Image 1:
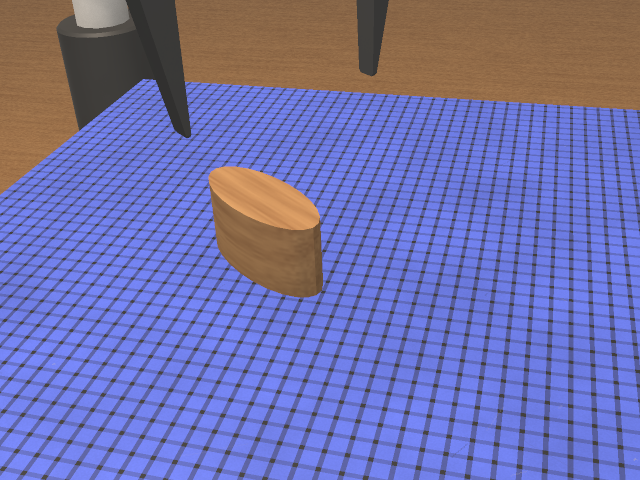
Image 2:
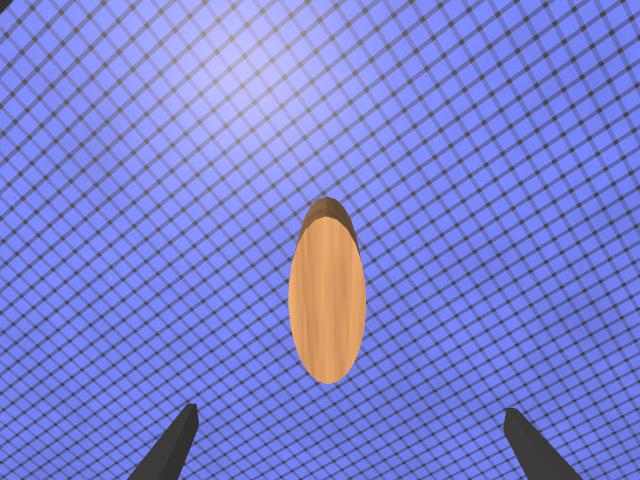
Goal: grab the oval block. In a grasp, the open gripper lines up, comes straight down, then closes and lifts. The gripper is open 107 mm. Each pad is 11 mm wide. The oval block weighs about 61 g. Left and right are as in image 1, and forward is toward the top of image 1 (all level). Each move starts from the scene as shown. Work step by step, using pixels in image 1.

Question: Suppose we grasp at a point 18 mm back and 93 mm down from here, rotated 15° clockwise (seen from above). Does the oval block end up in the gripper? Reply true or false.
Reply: Open fingertips: (194, 307) and (383, 254)
Their height above the table: 2 mm
Way in: clear.
The fingers overlap it by 39 mm from their tips.
Width at the pads: 32 mm
Once gripped, the pads press on it about 15° from head-on.
Weight: about 61 g
Center of mass: (264, 228), 28 mm horizontally from the middle of where it's gripped
The pads can hold that.
Answer: true

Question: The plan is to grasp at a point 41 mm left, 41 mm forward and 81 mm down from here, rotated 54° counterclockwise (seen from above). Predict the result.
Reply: Open fingertips: (230, 167) and (218, 259)
Their height above the table: 14 mm
Way in: clear.
The fingers overlap it by 27 mm from their tips.
They only catch its edge, so the first finger pushes it aside.
Answer: A finger catches its edge, and pushes it aside.

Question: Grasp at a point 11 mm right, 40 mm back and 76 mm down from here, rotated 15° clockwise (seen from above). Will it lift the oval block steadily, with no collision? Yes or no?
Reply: Open fingertips: (206, 307) and (408, 251)
Their height above the table: 19 mm
Way in: clear.
Between the pads: nothing. They close 5 mm to the side of it.
Answer: No
